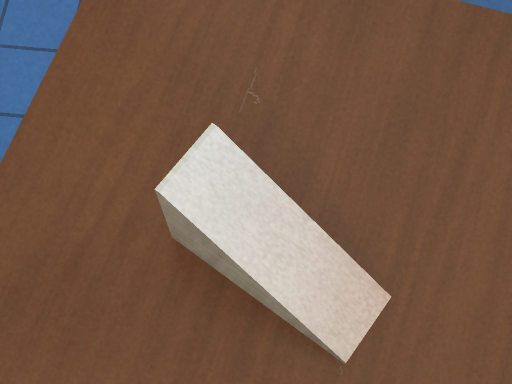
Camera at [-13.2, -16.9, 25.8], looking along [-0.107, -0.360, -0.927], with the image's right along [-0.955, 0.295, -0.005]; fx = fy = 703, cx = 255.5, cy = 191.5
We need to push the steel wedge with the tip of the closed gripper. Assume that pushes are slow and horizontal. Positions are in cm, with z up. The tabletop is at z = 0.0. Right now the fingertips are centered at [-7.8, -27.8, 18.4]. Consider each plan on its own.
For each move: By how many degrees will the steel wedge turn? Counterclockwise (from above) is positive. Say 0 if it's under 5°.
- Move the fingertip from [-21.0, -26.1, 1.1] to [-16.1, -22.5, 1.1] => -36
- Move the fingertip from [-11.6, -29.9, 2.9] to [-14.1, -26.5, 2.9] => 0
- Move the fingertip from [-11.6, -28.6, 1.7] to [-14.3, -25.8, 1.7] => 0
